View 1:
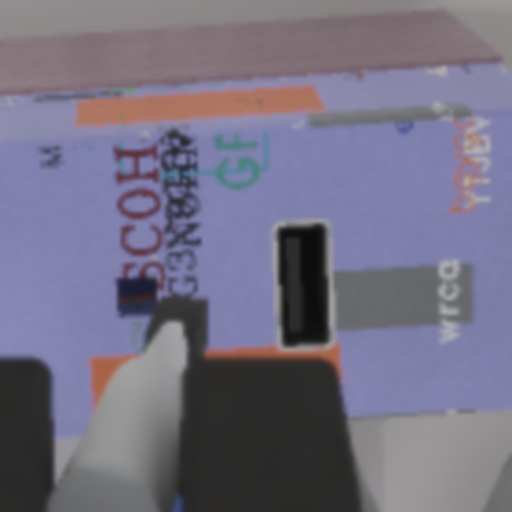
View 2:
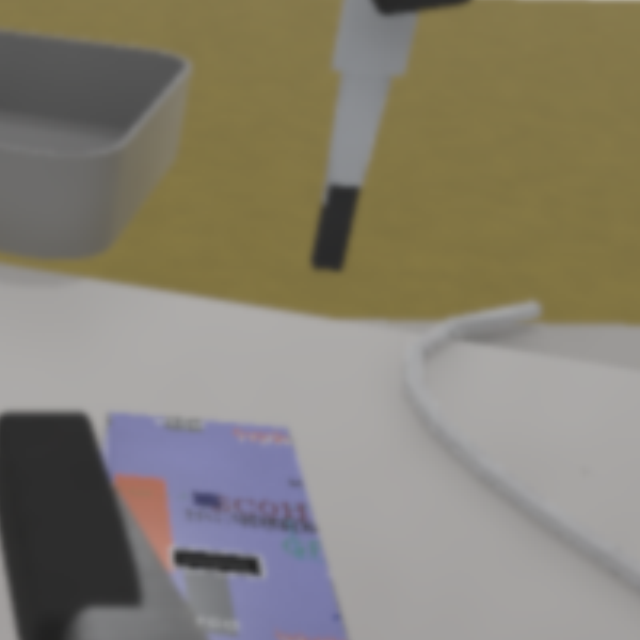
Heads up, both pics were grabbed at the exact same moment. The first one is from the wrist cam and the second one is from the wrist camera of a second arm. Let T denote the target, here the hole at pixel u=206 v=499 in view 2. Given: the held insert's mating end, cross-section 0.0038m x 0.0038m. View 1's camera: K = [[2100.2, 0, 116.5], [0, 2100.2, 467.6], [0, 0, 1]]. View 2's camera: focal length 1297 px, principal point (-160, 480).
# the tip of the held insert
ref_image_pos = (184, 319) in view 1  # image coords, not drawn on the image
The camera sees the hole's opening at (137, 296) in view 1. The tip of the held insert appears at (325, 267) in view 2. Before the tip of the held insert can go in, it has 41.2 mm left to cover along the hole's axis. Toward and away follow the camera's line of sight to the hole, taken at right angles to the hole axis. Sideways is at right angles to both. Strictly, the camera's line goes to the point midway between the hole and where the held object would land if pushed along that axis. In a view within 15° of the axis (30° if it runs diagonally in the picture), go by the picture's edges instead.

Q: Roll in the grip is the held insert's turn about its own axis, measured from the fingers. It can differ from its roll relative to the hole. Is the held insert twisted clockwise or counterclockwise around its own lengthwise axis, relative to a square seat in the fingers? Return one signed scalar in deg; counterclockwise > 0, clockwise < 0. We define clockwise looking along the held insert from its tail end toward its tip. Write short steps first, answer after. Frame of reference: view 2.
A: Across its tip, its midline runs from (311, 265) to (340, 268)
Square in the fingers, that would run from (311, 265) to (340, 268)
So it's rolled about 0°
=> 0
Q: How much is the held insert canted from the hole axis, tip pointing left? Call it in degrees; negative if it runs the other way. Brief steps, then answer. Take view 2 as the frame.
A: Tip at (325, 267)
30 mm back along its center line: (375, 34)
If it were straight, that would be at (380, 39)
The difference has a component of 5.4 px left
At about 8.56 px/mm, that's 5.4 / 8.56 = 0.6 mm
Its tail end leans asin(0.6 / 30) = 1° that way, so its tip points right
=> -1
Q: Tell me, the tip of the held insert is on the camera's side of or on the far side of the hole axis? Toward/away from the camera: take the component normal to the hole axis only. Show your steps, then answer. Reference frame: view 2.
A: View 2: tip at (325, 267), hole at (206, 499)
View 1: tip at (184, 319), hole at (137, 296)
Let g be the gap along the axis, d the offset away from view 2's camera, and s the offset to the right in view 2
s ≈ 9.1 mm
In view 2 it looks 33.9 mm out along the axis: 0.85 g + 0.52 d - 0.01 s = 33.9
In view 1 it looks 3.7 mm across the axis (right is positive): -0.98 d + 0.19 s = 3.7
Solving: g = 41.2 mm, d = -2.0 mm
=> camera's side
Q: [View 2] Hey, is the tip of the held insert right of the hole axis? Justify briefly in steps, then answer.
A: Tip at (325, 267), hole at (206, 499)
Gap along the axis ≈ 41.2 mm
Pushed straight in, it lands at (265, 519)
Its miss has a component of 61.9 px right
Scale that way ≈ 6.79 px/mm
Offset = 61.9 / 6.79 = 9.1 mm
=> yes
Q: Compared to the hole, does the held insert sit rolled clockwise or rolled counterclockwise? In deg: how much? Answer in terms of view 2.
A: 4 degrees clockwise
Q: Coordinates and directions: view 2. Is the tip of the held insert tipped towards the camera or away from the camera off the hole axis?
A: towards
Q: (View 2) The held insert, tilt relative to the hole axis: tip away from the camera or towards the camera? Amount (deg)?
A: 7 degrees towards
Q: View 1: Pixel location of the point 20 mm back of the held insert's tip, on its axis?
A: (156, 393)
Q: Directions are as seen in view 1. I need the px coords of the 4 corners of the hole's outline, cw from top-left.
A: (115, 278), (156, 275), (158, 315), (118, 317)
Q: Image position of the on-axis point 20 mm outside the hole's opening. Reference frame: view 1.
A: (139, 351)
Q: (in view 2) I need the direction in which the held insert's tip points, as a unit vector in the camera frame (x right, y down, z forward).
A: [-0.05, 0.90, 0.43]
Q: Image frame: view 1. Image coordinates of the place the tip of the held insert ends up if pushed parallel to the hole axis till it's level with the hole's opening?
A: (171, 210)
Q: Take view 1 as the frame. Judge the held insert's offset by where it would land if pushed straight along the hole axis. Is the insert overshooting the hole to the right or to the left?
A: right
